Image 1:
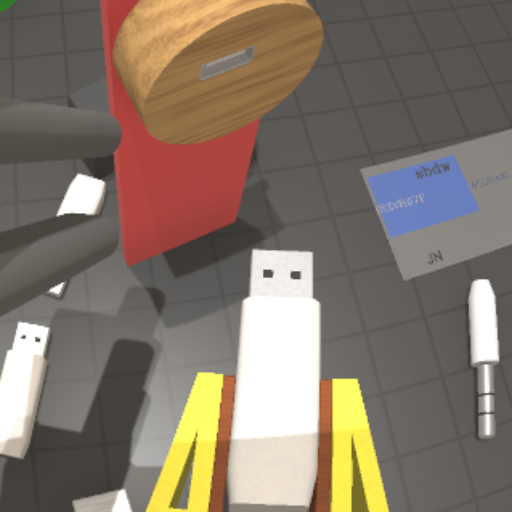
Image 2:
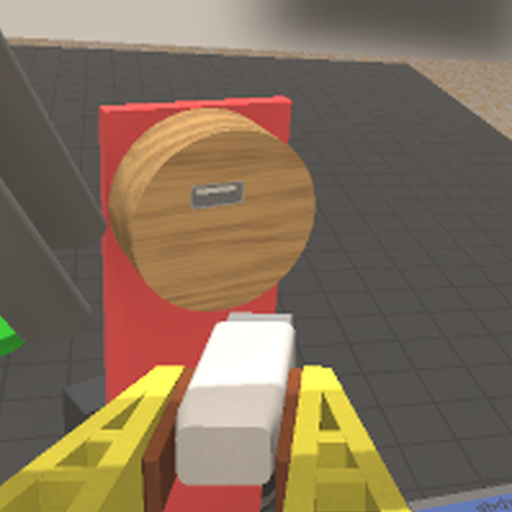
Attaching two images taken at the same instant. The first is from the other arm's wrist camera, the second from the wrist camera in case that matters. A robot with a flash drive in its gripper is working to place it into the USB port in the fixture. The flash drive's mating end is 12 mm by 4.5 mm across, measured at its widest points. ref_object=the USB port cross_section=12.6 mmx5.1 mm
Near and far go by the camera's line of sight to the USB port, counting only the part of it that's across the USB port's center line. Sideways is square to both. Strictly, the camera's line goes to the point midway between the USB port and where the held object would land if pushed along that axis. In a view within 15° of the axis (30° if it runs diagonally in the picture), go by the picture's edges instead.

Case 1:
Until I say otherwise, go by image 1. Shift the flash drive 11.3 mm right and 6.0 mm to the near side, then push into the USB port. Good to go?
Not yet. Tilt the flash drive's back end 25 deg right and 24 deg to the far side, pivoting on its tip. Roll it 2 deg clockwise, as seen from its back end. Then make that move, and push it straight in.

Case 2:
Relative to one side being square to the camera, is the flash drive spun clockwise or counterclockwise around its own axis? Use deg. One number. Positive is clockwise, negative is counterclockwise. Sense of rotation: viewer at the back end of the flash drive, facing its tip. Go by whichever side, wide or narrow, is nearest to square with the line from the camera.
4
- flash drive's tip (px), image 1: (281, 256)
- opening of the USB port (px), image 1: (227, 63)
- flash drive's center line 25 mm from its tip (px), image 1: (277, 370)
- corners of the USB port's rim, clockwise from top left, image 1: (202, 65), (253, 46), (251, 60), (200, 79)
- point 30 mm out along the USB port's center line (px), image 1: (298, 173)
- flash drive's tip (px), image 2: (260, 323)
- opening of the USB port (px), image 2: (217, 194)
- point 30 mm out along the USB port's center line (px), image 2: (276, 248)
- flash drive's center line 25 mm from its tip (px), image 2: (246, 376)
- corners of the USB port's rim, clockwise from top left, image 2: (192, 187), (243, 181), (242, 201), (191, 208)
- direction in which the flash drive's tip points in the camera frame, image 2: [-0.03, -0.23, 0.97]
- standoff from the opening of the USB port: 41.1 mm
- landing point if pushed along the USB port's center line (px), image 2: (182, 237)
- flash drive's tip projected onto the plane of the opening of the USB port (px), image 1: (190, 102)
